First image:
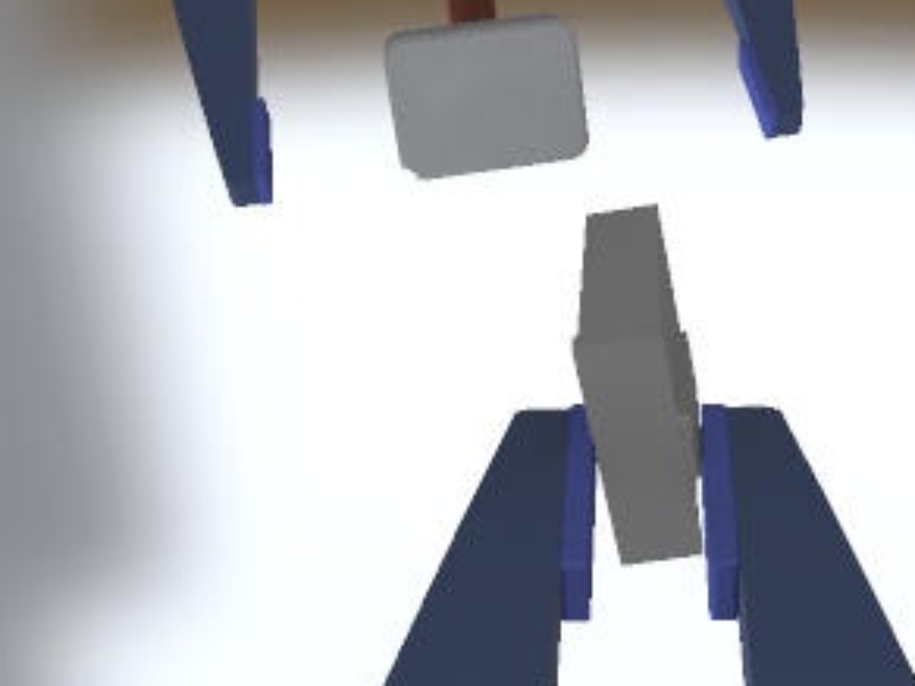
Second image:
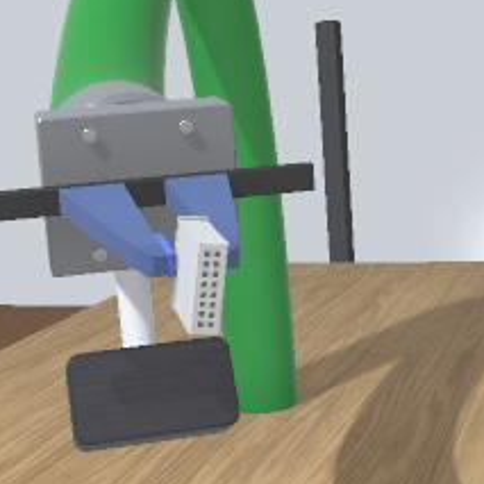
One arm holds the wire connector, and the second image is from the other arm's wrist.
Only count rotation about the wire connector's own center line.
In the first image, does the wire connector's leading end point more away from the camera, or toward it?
away
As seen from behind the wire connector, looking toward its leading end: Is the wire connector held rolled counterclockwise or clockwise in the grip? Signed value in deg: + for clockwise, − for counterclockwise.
-9
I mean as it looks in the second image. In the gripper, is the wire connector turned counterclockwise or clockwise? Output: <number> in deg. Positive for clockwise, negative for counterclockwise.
+9
